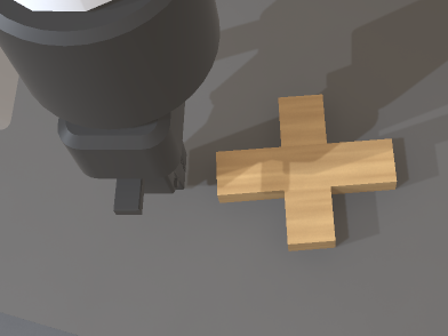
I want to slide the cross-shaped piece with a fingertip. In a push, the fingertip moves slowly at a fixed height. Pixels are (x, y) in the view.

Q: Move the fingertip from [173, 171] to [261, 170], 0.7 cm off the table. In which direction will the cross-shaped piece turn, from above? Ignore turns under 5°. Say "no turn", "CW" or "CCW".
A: no turn
